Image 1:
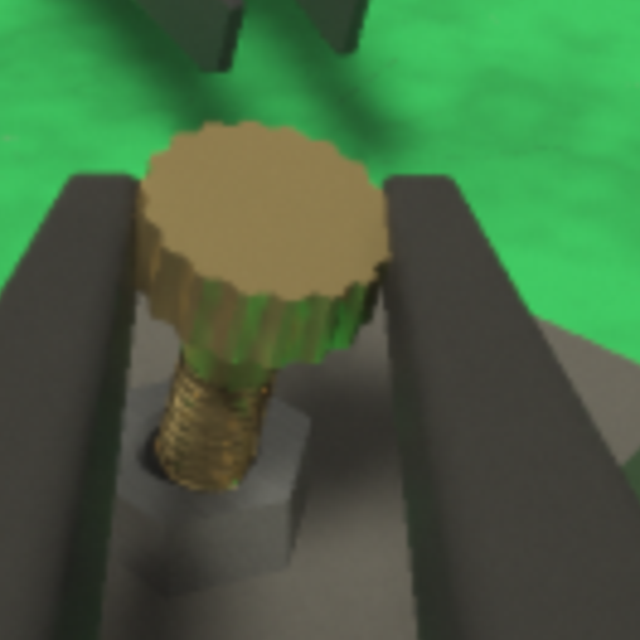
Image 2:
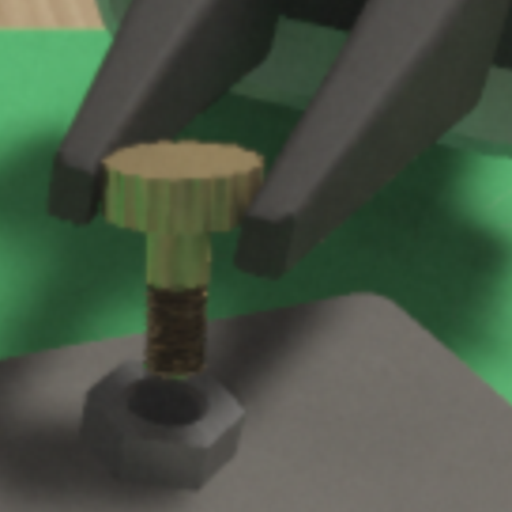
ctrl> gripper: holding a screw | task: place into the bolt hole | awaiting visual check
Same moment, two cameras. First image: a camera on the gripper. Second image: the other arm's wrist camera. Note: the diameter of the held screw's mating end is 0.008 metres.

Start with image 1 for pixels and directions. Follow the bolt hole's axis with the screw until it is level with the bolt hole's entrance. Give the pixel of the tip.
(204, 477)
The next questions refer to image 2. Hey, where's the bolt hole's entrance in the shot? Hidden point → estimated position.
(165, 401)
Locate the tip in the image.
(174, 368)
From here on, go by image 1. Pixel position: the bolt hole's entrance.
(198, 442)
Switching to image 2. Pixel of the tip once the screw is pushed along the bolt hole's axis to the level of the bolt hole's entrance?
(171, 383)
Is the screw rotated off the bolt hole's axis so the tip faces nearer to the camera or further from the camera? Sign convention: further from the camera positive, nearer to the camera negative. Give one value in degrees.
-12
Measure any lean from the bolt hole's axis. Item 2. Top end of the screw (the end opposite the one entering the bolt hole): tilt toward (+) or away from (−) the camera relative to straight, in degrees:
-12°
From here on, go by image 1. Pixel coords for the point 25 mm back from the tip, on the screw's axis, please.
(265, 219)
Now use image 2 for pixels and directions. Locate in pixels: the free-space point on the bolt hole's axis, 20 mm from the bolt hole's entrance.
(194, 261)
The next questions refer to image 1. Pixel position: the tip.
(204, 454)
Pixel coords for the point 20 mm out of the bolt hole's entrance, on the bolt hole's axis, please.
(196, 232)
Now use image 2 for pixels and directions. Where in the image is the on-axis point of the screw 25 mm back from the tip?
(181, 171)
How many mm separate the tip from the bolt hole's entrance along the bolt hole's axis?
2.2 mm
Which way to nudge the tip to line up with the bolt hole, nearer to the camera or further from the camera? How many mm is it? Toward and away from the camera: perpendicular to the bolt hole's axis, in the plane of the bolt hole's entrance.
Nearer, 4.3 mm
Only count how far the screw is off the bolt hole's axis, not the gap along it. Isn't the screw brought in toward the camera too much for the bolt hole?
No
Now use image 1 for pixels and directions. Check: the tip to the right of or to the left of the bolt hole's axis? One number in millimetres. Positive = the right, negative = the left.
0.5
